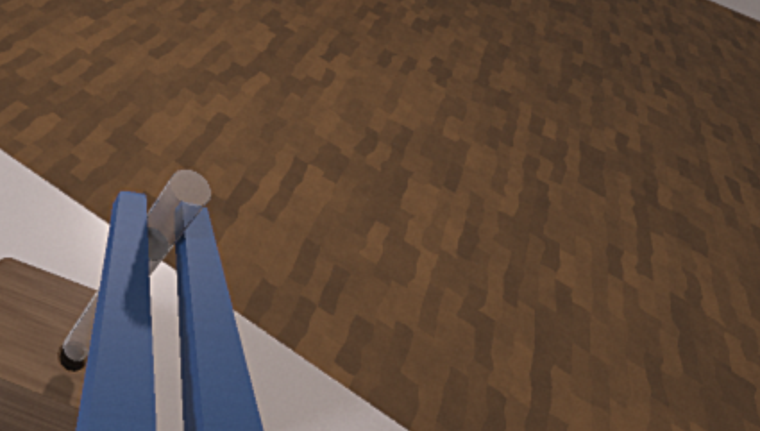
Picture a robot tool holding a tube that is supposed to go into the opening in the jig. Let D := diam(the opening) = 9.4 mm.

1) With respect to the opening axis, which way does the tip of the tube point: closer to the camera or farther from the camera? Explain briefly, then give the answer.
If it were straight, the tube would be seen about 27° from end-on
It's seen about 24° from end-on
Its upper end leans 27 - 24 = 3° closer to the camera, so its tip points farther from the camera
=> farther

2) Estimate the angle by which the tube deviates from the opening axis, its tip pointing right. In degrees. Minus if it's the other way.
-7

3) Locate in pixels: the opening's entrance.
(73, 356)

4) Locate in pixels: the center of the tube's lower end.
(76, 347)

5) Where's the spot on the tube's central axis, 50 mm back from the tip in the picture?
(123, 281)

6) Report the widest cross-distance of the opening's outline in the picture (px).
28 px

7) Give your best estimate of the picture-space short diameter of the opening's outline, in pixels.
26 px

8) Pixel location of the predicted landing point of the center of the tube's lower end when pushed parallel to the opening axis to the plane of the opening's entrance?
(72, 358)

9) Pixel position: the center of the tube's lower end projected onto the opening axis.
(77, 346)

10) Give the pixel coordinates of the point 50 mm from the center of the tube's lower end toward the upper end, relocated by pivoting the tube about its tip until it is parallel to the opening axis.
(105, 262)

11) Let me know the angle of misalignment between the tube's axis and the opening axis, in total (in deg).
8 degrees
